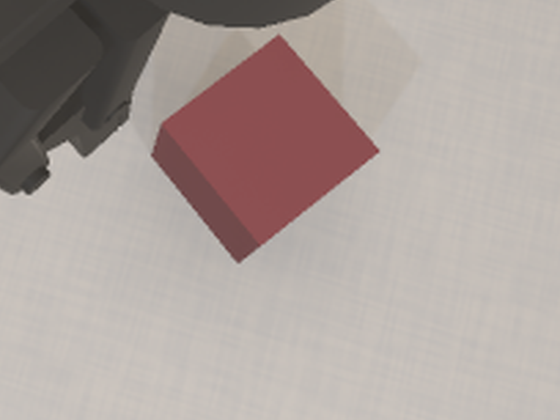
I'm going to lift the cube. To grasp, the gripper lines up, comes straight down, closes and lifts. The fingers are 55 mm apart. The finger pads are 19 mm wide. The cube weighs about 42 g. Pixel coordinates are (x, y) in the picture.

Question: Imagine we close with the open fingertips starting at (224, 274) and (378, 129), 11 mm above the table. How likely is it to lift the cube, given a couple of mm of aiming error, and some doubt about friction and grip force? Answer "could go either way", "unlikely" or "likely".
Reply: likely
